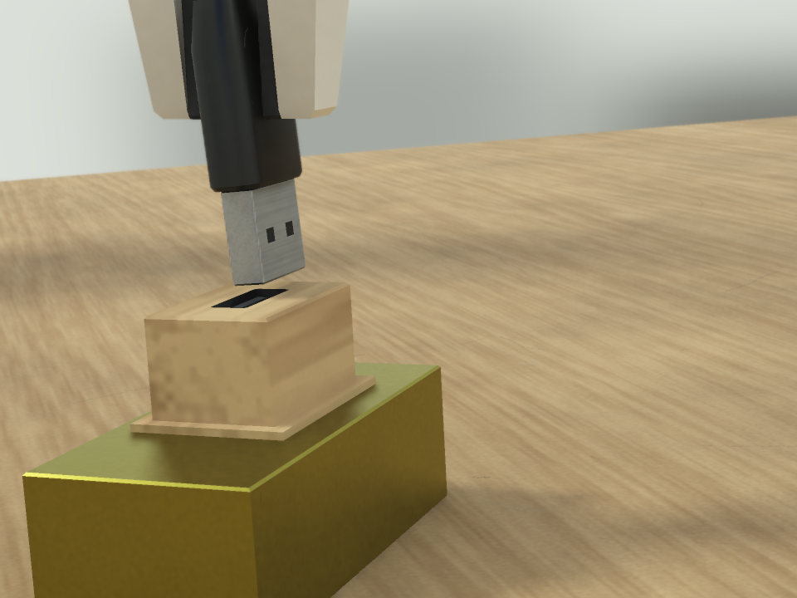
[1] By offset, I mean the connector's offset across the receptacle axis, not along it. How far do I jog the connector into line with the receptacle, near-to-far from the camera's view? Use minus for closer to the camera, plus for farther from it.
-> -4.4 mm
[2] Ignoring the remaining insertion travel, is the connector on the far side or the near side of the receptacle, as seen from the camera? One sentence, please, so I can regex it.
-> It is on the far side.
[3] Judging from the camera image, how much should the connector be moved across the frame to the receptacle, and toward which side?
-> 2.7 mm toward the left
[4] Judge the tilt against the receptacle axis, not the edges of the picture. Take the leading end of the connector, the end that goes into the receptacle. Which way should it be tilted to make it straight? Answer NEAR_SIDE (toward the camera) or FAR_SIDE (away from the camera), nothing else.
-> FAR_SIDE
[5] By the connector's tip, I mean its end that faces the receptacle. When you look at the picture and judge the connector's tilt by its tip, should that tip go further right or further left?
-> The tip should go further left.
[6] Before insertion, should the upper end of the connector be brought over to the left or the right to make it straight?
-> right
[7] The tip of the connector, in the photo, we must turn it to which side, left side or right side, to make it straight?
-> left
